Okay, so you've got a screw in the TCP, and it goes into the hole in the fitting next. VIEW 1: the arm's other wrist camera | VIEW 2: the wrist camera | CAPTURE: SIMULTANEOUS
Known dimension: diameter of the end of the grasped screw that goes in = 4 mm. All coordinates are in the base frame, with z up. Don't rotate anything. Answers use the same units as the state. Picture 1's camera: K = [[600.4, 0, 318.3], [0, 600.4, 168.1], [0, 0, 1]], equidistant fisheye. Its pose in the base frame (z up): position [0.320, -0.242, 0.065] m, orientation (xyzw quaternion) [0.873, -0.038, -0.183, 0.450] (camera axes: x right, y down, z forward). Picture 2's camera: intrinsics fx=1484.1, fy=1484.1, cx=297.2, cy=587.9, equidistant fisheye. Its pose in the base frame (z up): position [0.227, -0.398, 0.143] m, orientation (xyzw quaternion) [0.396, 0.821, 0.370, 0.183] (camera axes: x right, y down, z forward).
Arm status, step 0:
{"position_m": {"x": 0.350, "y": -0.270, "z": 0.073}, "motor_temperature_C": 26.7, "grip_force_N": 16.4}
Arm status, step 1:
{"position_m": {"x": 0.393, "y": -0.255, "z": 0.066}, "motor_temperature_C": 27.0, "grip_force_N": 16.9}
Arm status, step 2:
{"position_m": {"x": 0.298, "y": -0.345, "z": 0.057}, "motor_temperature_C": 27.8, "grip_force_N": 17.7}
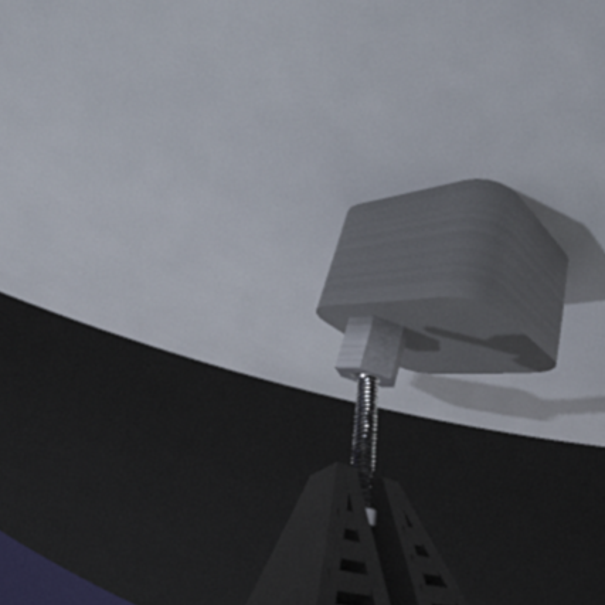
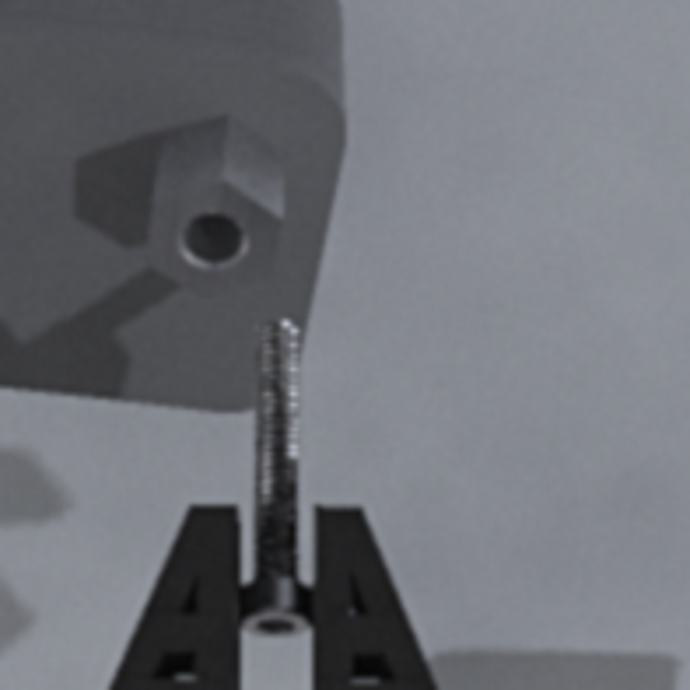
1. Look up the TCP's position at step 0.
{"x": 0.350, "y": -0.270, "z": 0.073}
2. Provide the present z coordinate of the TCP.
0.057
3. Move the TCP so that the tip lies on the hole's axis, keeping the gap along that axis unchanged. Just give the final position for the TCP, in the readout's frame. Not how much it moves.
{"x": 0.295, "y": -0.355, "z": 0.057}
